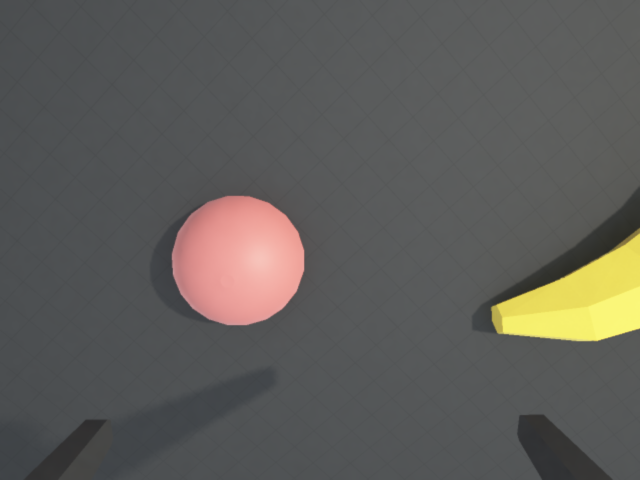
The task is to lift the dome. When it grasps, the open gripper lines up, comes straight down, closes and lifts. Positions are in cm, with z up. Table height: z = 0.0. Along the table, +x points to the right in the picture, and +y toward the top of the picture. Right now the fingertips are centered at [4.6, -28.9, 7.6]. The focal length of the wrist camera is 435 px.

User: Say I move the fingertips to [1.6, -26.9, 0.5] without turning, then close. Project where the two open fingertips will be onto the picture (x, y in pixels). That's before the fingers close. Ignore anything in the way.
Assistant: [110, 259] and [362, 257]

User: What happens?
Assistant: It's held firmly, and lifts cleanly.
